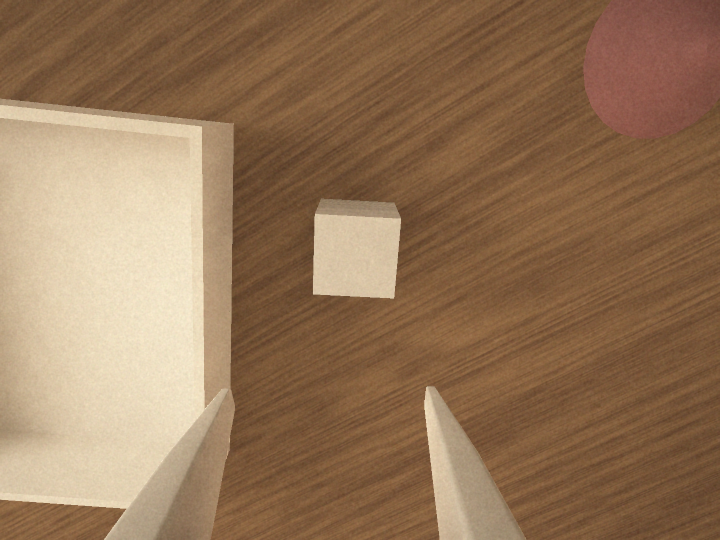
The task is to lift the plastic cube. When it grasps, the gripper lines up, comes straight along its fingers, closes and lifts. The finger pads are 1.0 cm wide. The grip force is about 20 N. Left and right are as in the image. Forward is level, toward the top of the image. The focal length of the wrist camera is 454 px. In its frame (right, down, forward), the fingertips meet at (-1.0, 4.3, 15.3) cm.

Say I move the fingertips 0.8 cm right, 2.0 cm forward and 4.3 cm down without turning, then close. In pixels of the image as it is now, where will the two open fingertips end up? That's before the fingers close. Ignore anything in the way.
(274, 295) and (431, 293)

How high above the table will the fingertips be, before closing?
2.1 cm

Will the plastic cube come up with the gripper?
No

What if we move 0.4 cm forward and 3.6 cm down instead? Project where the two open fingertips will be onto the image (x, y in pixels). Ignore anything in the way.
(255, 338) and (414, 336)

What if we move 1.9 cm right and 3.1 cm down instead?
(299, 351) and (460, 350)

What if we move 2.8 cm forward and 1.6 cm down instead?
(237, 303) and (422, 301)

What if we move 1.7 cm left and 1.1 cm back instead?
(187, 424) and (375, 422)

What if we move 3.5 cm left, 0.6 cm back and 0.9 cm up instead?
(118, 431) and (318, 429)

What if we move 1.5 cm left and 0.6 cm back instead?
(191, 413) and (381, 411)
